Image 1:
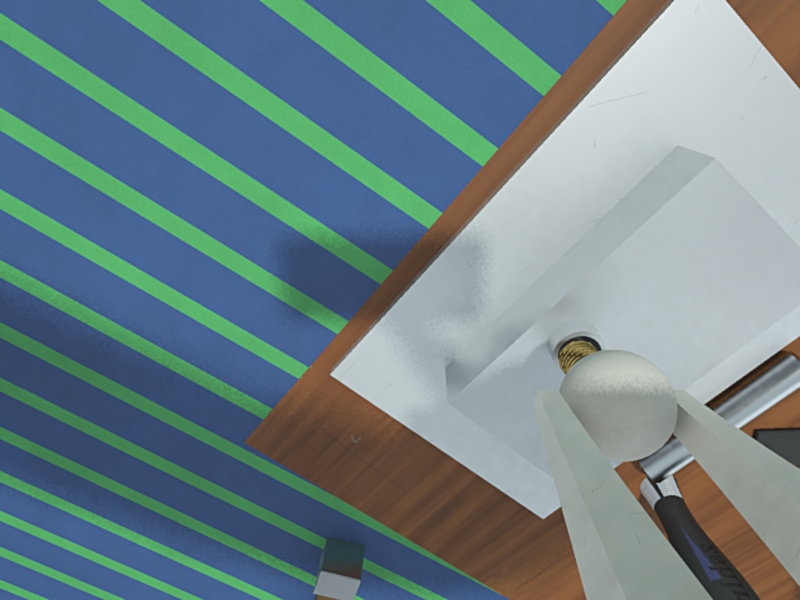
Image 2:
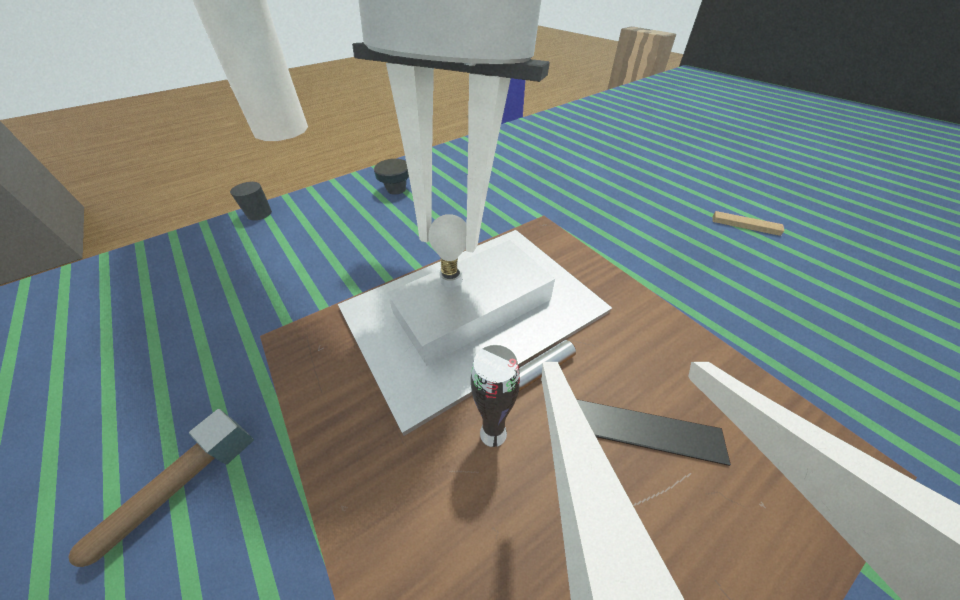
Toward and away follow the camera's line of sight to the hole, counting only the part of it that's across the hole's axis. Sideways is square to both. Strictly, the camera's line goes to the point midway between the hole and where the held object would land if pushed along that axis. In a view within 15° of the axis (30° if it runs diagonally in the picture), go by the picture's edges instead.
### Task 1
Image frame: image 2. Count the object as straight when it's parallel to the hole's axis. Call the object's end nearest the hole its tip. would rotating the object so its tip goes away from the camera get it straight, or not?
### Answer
yes
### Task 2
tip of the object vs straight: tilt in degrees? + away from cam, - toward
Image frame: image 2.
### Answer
-6°
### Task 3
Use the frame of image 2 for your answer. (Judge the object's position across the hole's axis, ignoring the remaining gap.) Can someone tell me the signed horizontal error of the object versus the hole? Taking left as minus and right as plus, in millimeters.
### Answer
-1 mm
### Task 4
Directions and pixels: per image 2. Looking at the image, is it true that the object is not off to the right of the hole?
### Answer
Yes
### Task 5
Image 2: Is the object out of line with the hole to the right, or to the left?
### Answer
left
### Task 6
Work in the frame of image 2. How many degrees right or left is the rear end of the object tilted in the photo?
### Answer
6° right.
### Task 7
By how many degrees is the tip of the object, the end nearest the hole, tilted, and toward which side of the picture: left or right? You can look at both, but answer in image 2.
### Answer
6° to the left
